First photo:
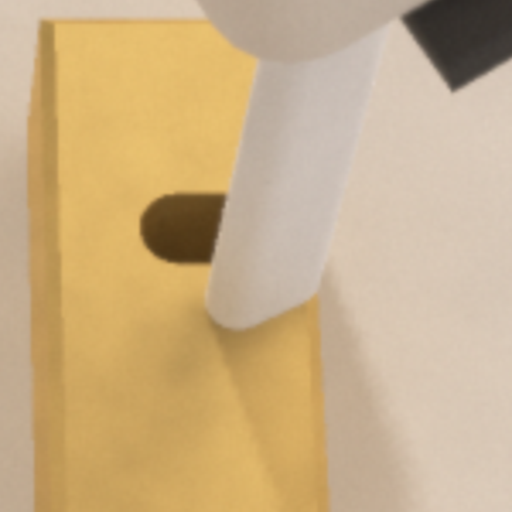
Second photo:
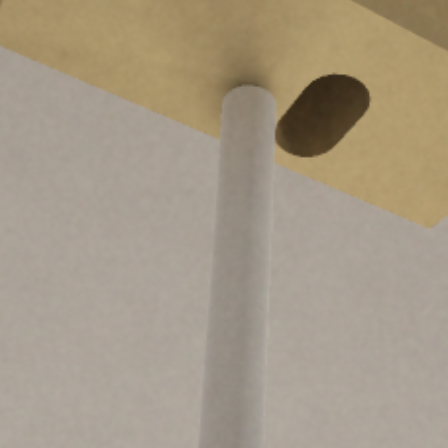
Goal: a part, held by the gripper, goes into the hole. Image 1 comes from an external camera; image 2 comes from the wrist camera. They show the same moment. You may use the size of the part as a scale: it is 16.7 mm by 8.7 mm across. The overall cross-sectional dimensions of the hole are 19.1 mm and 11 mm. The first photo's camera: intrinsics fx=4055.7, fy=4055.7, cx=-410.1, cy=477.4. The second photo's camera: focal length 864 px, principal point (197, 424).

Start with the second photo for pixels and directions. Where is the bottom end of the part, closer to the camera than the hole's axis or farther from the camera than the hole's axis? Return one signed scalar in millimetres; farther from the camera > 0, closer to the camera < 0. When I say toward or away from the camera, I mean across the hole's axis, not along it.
+1.5

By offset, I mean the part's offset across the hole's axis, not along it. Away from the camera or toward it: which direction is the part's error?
Away from the camera.

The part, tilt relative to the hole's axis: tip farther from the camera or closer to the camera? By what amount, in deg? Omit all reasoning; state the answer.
1° closer

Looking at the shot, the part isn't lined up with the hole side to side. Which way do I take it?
Right

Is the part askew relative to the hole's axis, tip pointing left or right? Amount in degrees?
1° left

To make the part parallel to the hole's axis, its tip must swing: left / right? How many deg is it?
1° right

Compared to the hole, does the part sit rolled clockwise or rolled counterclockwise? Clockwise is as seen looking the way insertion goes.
counterclockwise

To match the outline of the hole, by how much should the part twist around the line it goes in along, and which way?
Clockwise, 28°.
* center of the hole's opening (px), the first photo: (208, 228)
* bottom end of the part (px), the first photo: (262, 289)
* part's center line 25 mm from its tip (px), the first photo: (284, 198)
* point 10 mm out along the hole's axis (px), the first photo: (216, 194)
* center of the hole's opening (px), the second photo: (320, 118)
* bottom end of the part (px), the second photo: (248, 124)
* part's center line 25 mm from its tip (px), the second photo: (241, 250)
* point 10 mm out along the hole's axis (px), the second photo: (318, 165)
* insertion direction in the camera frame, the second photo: [0.09, -0.90, 0.42]
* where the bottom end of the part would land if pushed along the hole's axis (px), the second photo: (248, 122)
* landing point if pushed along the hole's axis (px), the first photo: (262, 290)
